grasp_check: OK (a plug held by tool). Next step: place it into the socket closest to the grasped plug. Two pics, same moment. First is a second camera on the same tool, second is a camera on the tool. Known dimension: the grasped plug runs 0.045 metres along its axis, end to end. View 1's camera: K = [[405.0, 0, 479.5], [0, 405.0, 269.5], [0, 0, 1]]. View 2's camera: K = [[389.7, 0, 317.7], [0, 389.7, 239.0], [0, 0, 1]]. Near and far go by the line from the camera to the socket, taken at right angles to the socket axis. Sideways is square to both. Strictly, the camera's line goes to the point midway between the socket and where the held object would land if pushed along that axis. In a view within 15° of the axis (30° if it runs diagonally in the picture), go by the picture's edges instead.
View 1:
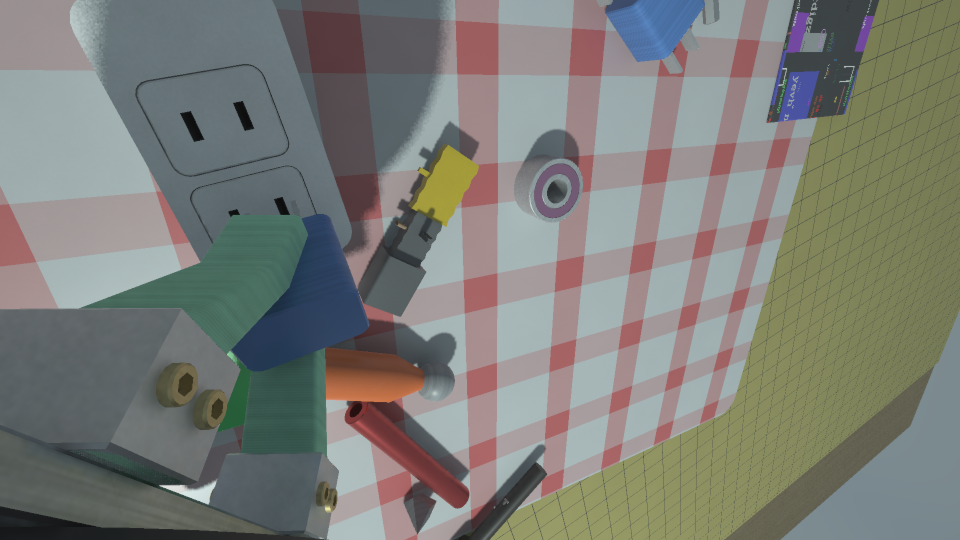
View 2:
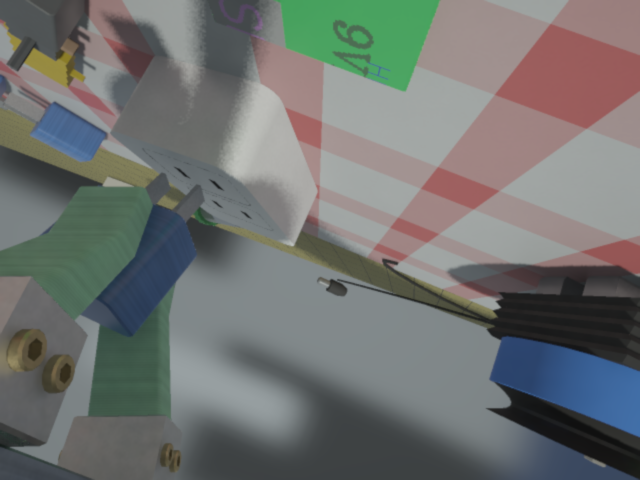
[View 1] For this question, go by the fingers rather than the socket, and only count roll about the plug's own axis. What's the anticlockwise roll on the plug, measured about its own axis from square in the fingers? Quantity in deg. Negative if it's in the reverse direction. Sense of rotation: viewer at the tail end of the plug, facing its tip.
0
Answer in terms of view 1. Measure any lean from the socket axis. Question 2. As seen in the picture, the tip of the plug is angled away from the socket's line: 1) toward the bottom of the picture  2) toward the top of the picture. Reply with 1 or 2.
2
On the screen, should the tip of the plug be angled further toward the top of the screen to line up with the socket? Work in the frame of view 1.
No
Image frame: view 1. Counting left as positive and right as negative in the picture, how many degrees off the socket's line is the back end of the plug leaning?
-4°
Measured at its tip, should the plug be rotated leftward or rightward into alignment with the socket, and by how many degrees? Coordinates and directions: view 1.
Rightward, 4°
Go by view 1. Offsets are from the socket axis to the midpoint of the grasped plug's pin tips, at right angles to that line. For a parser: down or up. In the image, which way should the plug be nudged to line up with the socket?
down
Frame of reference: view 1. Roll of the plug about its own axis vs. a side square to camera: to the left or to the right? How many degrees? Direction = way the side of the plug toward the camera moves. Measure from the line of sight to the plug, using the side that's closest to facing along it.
left, 10 deg
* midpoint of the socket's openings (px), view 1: x=260, y=215
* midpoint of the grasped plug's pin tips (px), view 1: x=273, y=214
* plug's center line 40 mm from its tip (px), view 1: x=299, y=317
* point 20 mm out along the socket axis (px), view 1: x=258, y=234
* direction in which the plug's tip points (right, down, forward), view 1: [-0.44, -0.70, 0.56]
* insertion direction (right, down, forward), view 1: [-0.42, -0.35, 0.84]
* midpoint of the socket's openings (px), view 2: x=199, y=178
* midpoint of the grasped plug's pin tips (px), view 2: x=184, y=185
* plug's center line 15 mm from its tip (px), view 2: x=152, y=218
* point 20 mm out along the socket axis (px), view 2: x=169, y=237
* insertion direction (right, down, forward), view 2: [0.39, -0.90, 0.20]
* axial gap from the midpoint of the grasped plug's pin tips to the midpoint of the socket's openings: 3.6 mm
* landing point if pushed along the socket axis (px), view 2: x=189, y=175
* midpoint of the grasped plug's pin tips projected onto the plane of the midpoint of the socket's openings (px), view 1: x=273, y=211
